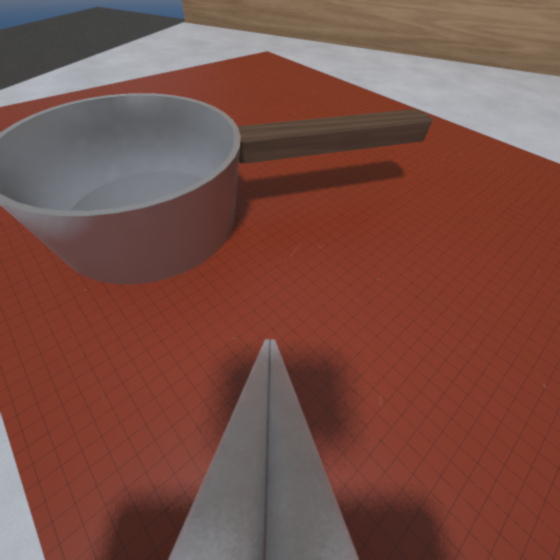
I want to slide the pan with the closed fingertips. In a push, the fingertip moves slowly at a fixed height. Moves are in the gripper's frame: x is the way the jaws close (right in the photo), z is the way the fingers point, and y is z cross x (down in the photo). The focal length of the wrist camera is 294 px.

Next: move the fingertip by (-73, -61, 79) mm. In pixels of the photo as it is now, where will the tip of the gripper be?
(170, 212)

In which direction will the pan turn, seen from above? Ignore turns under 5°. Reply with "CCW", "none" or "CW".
none

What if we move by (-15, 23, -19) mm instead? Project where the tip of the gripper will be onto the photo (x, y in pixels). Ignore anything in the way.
(235, 408)
